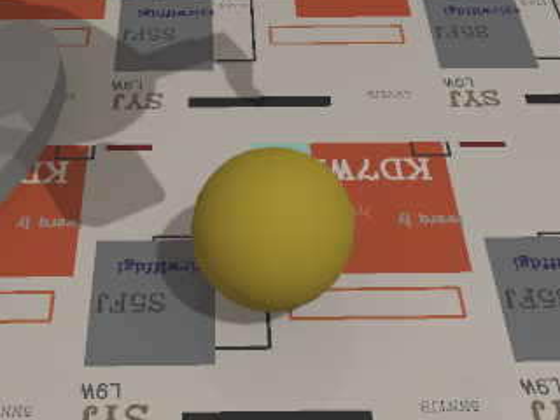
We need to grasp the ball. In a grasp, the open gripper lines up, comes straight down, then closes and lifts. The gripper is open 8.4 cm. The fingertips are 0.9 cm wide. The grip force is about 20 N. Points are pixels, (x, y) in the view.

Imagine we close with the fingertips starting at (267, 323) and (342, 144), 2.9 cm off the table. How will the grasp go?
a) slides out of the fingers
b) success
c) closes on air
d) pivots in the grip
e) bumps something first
b
